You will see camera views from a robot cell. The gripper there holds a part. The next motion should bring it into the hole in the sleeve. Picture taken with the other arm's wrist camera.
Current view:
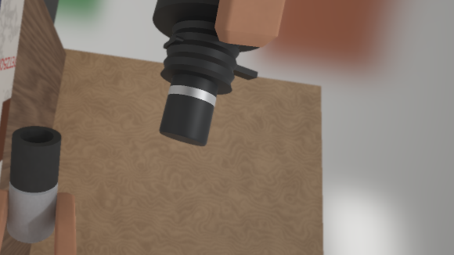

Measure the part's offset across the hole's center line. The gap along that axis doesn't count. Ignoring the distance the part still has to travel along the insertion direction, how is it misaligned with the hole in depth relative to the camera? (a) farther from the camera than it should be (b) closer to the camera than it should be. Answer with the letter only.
b

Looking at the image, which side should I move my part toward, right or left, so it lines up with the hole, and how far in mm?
Left, 28 mm

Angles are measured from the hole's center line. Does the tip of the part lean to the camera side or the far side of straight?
It leans to the camera side, by 27°.

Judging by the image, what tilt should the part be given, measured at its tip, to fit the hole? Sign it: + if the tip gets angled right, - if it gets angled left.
12°
